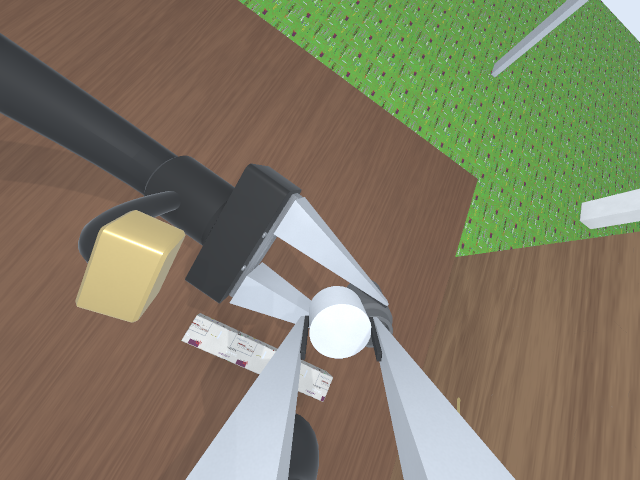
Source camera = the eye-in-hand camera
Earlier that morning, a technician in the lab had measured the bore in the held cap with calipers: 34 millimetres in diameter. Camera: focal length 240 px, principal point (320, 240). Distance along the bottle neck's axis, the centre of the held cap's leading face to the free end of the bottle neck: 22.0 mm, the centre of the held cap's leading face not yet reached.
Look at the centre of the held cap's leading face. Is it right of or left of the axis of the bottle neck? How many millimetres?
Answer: Left, 24.5 mm
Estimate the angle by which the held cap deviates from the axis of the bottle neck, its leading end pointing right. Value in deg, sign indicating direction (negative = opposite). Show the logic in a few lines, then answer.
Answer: Leading end at (335, 310)
20 mm back along its center line: (339, 328)
If it were straight, that would be at (337, 330)
The difference has a component of 2.9 px right
At about 1.64 px/mm, that's 2.9 / 1.64 = 1.8 mm
Its rear end leans asin(1.8 / 20) = 5° that way, so its leading end points left
So: -5
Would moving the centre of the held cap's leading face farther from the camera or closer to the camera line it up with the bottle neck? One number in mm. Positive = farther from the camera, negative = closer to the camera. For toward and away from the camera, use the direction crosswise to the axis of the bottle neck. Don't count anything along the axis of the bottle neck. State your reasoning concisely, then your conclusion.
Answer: Leading end at (335, 310), bottle neck at (373, 332)
Gap along the axis ≈ 22.0 mm
Pushed straight on, it lands at (334, 293)
Its miss has a component of 45.5 px closer to the camera
Scale that way ≈ 1.06 px/mm
Offset = 45.5 / 1.06 = 42.9 mm
So: 42.9
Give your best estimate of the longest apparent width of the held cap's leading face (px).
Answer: 54 px
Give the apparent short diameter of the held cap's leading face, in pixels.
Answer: 47 px
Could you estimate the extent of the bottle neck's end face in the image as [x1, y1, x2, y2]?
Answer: [354, 317, 392, 347]
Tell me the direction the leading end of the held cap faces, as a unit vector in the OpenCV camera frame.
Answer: [-0.06, -0.25, 0.97]
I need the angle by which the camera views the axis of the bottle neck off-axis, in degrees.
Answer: 41 degrees
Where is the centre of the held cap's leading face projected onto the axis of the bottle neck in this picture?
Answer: (379, 353)
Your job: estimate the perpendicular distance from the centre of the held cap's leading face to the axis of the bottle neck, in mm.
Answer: 49.5 mm
